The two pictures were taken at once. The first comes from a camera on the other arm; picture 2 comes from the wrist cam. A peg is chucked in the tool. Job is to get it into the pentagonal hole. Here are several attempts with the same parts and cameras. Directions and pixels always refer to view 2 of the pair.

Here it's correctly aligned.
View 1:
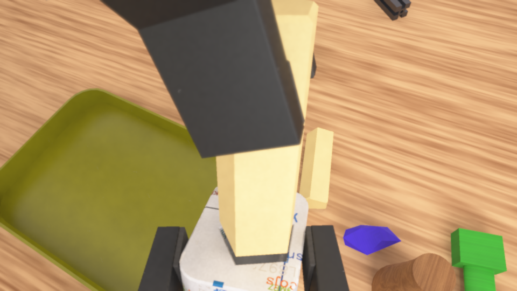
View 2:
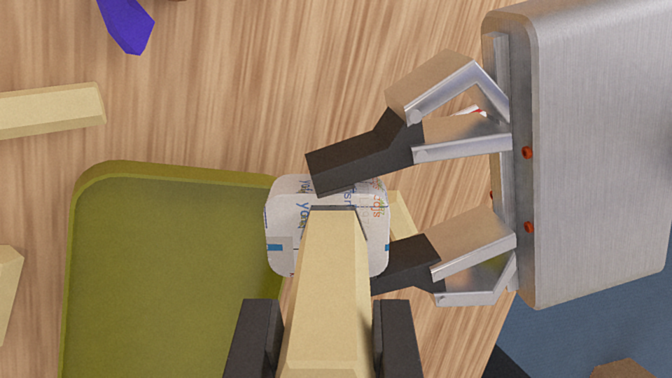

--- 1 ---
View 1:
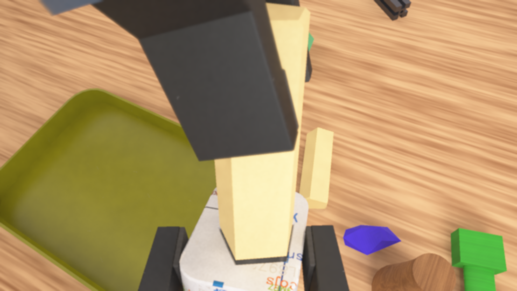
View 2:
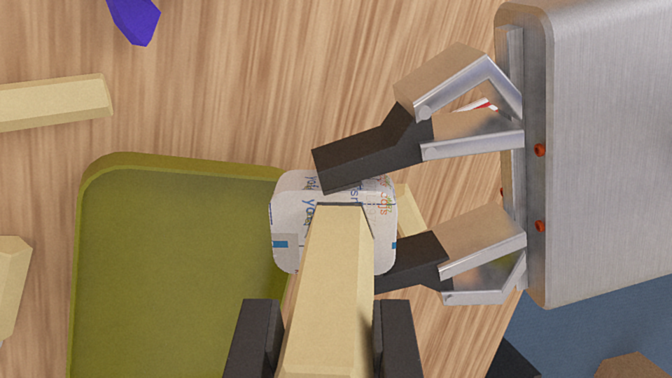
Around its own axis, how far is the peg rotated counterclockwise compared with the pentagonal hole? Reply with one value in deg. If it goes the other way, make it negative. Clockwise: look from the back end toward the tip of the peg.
0.0

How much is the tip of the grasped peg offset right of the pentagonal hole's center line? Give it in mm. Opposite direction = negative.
0.0

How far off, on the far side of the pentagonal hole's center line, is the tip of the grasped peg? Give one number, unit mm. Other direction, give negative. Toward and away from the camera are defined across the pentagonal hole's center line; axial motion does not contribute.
0.0

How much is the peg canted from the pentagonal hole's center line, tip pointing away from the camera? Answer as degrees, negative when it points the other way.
-1.6
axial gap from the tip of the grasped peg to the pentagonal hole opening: 0.5 mm

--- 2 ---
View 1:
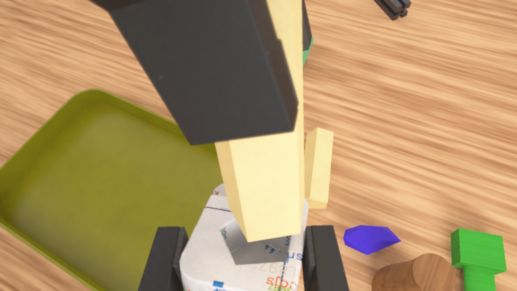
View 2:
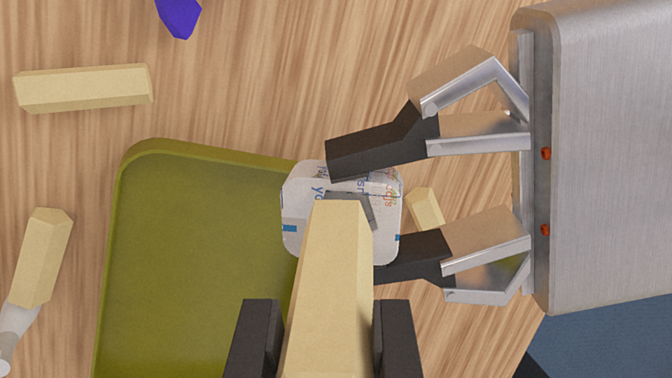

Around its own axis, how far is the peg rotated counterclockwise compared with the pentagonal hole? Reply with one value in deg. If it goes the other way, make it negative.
1.3

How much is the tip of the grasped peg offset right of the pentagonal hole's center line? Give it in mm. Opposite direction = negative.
-2.3

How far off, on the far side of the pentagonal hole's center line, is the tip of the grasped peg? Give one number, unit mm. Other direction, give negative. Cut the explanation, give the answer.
-2.7

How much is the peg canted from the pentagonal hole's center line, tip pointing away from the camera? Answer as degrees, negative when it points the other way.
-4.6
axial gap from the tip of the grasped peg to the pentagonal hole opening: 10.0 mm

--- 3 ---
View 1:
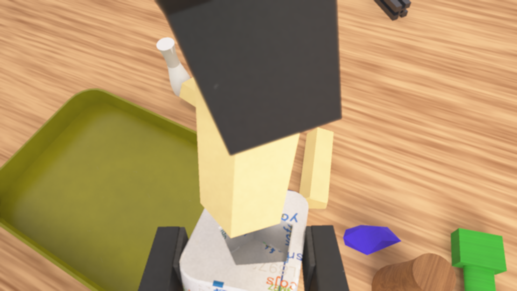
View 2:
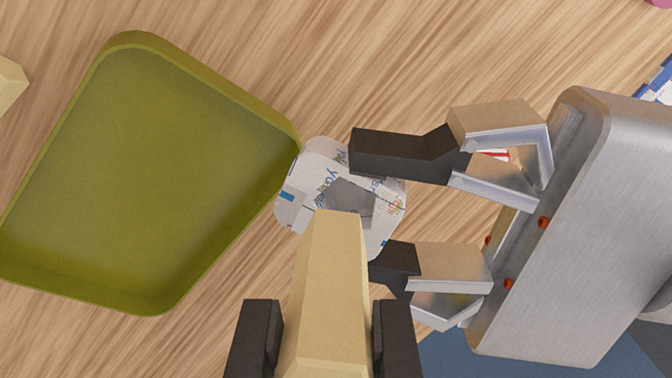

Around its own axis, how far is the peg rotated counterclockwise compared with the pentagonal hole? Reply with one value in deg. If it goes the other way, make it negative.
16.9

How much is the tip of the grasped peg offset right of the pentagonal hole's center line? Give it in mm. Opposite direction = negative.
-0.8

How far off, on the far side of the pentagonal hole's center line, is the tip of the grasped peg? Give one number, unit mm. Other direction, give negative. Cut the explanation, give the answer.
5.3

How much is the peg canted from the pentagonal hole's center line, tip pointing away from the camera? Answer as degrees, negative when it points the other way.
4.0
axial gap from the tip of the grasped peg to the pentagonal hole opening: 13.1 mm

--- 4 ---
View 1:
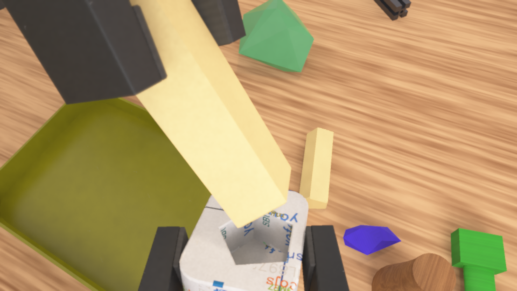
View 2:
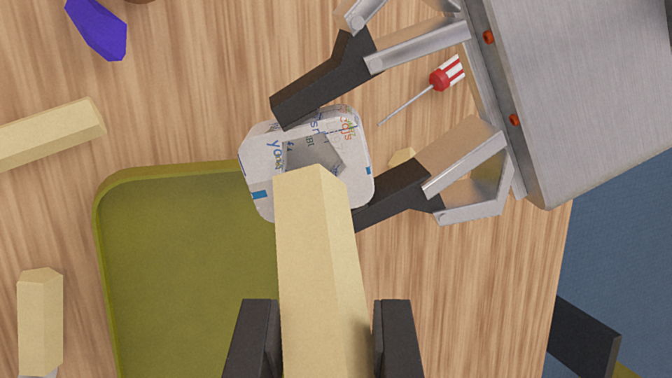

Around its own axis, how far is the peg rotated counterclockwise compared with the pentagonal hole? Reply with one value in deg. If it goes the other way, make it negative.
3.1

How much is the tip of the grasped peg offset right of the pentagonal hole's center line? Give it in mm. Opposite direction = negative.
-0.1

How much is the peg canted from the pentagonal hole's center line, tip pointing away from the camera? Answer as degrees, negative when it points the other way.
-27.8
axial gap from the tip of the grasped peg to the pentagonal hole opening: 17.9 mm
